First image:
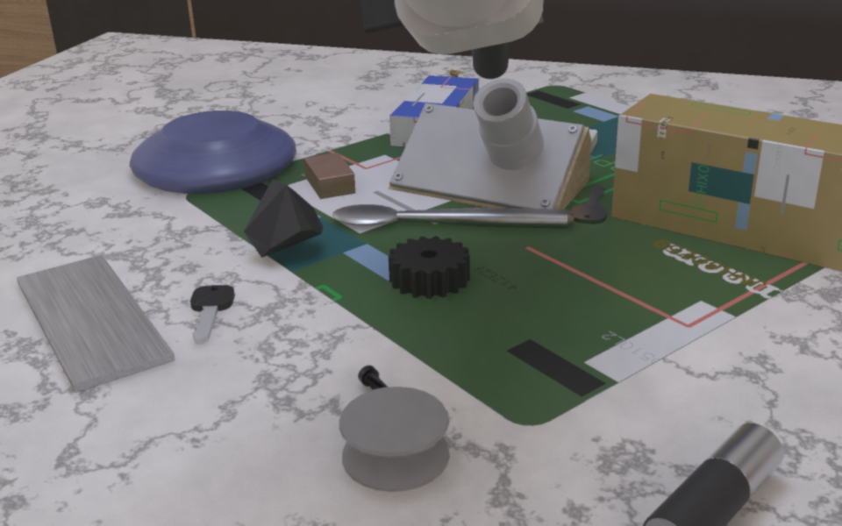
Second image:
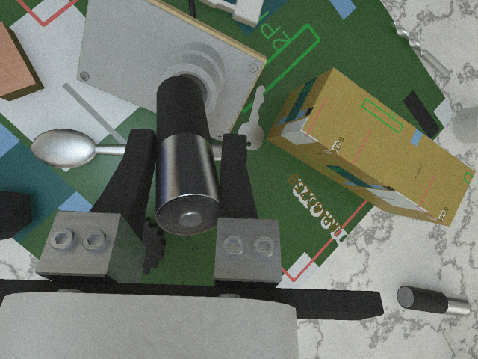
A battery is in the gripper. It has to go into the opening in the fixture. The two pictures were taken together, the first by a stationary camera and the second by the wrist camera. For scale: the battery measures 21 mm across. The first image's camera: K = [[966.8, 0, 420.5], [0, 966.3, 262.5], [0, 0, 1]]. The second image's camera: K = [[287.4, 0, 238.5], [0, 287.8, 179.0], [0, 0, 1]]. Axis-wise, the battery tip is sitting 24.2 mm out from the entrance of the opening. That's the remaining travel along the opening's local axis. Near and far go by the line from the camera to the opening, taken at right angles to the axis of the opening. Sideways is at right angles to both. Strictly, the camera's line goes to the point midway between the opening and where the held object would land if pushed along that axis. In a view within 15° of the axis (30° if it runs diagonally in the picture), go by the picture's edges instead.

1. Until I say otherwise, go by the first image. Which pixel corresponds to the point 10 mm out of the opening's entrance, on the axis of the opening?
(495, 89)
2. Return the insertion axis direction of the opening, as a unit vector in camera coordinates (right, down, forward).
[0.28, 0.48, 0.83]
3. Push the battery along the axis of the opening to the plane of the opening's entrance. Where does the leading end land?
(499, 89)
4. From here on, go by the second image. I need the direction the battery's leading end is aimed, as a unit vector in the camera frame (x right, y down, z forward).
[-0.19, -0.72, 0.67]
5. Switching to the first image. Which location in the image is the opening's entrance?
(499, 99)
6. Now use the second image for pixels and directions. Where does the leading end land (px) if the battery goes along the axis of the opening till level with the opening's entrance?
(187, 81)
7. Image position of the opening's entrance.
(187, 94)
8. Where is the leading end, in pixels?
(179, 96)
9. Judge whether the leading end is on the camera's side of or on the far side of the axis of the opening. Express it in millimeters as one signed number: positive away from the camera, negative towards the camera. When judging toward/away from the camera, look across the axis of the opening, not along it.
-7
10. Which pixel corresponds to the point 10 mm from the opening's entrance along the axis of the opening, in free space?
(184, 101)
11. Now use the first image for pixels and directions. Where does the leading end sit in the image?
(490, 64)
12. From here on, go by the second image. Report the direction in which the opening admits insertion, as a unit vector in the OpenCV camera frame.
[0.01, -0.57, 0.82]
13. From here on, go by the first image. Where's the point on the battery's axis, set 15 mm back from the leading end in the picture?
(490, 50)
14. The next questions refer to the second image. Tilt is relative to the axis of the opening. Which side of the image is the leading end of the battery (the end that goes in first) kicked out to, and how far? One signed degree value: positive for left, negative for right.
16°
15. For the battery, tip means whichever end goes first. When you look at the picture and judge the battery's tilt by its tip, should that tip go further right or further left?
The tip should go further right.
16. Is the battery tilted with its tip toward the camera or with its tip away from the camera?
It's tilted 5° with its tip toward the camera.
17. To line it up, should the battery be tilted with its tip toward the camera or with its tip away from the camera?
Tilt it 5° with its tip away from the camera.
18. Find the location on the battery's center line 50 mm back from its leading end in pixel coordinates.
(186, 171)
